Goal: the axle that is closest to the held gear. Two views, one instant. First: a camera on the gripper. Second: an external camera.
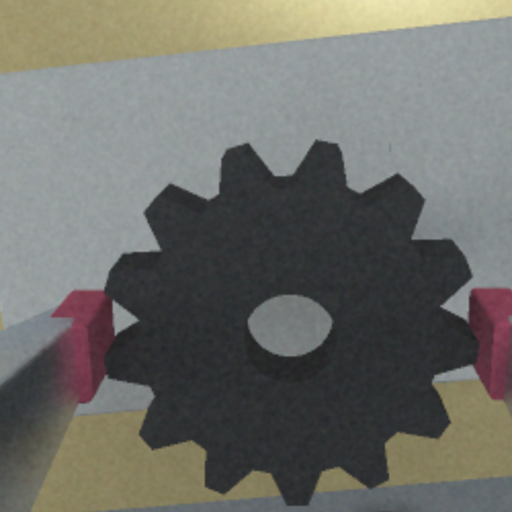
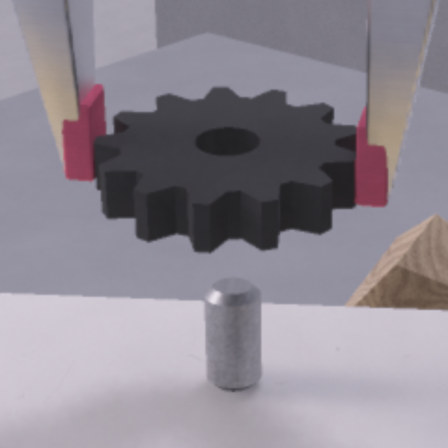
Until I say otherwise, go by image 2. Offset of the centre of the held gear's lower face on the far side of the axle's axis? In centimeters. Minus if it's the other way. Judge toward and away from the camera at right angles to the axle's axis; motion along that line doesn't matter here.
-0.43

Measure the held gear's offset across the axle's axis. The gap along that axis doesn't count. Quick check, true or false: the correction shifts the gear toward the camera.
False

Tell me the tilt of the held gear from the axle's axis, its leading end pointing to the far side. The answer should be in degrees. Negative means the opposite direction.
+5

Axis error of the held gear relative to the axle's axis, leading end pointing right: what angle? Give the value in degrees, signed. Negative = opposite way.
0

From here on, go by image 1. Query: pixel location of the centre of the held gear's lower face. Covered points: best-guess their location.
(290, 316)

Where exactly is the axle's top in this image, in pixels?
(289, 263)

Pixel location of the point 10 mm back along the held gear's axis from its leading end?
(290, 337)

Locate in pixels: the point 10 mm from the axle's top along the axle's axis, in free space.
(288, 272)

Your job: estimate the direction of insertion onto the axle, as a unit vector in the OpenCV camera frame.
[0.02, -0.24, 0.97]

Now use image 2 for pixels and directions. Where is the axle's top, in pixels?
(232, 285)

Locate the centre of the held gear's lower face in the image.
(228, 188)

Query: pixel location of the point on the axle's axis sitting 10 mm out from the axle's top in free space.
(231, 244)

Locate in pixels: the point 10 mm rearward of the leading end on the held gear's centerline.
(227, 145)

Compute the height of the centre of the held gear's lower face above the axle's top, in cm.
2.51 cm

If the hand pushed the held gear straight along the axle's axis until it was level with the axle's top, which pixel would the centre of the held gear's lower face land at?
(230, 294)

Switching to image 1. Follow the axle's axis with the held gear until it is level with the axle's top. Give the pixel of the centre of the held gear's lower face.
(292, 286)
